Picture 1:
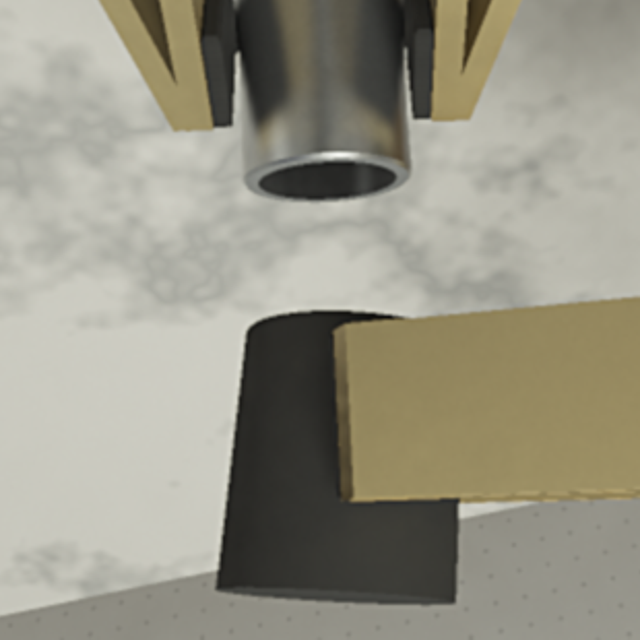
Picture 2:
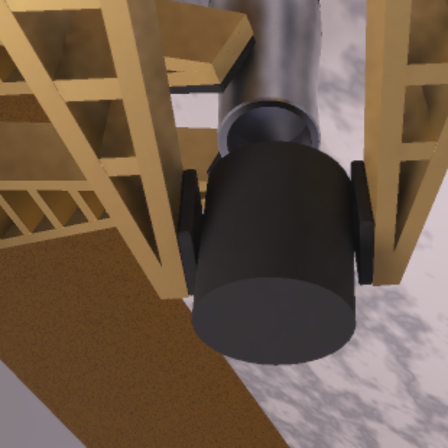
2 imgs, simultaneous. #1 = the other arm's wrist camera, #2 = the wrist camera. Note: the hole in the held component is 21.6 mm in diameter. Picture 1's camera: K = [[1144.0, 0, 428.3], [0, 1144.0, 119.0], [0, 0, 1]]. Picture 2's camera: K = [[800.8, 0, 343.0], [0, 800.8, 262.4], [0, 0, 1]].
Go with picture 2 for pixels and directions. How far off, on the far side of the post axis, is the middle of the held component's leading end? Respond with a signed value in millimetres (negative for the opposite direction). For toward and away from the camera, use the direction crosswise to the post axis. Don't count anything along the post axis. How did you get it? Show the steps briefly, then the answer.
Picture 2: leading end at (280, 191), post at (269, 142)
Picture 1: leading end at (355, 339), post at (328, 181)
Let g be the gap along the axis, d the offset away from picture 2's camera, and s the offset to the right in picture 2
s ≈ 1.6 mm
In picture 2 it looks 8.6 mm out along the axis: 0.59 g + 0.81 d - 0.01 s = 8.6
In picture 1 it looks 18.6 mm out along the axis: 0.96 g - 0.08 d + 0.26 s = 18.6
Solving: g = 18.7 mm, d = -3.0 mm
Answer: -3.0
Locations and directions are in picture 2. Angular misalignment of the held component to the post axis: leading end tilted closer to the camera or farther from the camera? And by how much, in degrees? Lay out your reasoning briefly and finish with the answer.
If it were straight, the held component would be seen about 39° from end-on
It's seen about 48° from end-on
Its rear end leans 48 - 39 = 9° farther from the camera, so its leading end points closer to the camera
Answer: Closer, 9°
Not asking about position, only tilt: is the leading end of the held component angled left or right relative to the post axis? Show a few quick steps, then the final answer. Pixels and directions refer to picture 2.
Leading end at (280, 191)
20 mm back along its center line: (276, 284)
If it were straight, that would be at (283, 271)
The difference has a component of 8.2 px left
At about 6.25 px/mm, that's 8.2 / 6.25 = 1.3 mm
Its rear end leans asin(1.3 / 20) = 4° that way, so its leading end points right
Answer: Right
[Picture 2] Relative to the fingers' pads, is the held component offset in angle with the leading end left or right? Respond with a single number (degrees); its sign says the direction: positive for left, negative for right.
-4
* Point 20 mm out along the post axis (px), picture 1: (335, 349)
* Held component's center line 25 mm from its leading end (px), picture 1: (338, 569)
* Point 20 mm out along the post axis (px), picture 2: (271, 209)
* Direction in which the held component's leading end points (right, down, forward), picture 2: [-0.02, -0.80, 0.60]
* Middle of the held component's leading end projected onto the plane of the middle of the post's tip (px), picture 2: (277, 130)
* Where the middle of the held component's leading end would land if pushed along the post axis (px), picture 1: (347, 185)
